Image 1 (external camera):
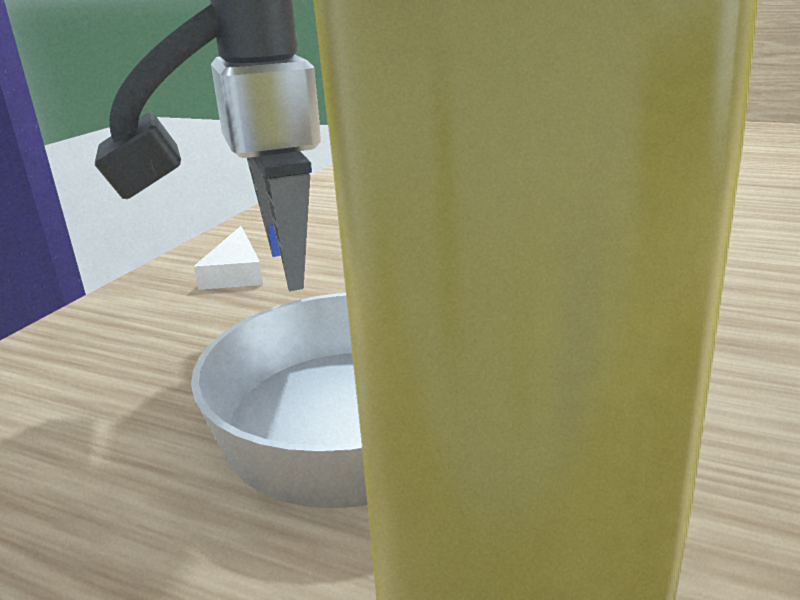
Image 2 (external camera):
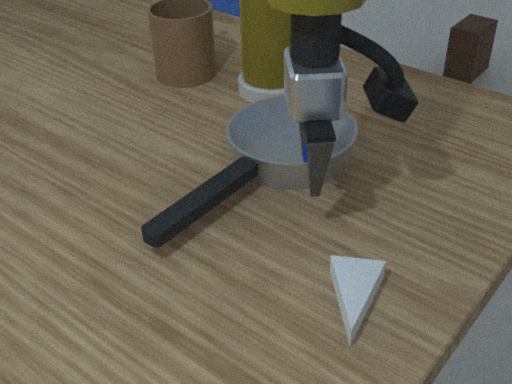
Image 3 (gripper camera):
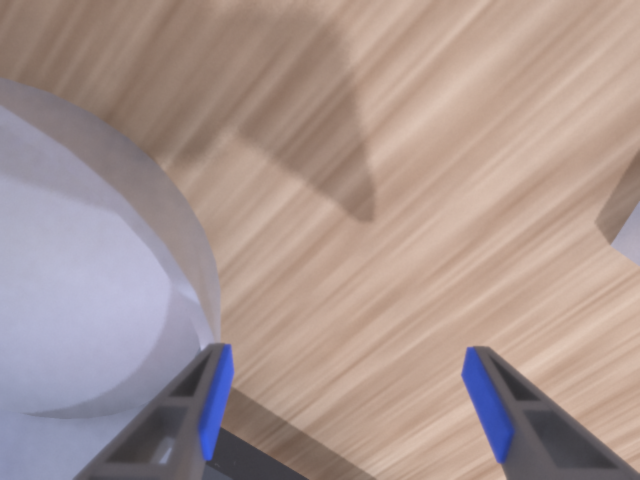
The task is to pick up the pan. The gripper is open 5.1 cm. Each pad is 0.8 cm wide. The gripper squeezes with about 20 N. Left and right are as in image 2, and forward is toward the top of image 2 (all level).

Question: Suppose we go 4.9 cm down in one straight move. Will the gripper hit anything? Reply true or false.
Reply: true
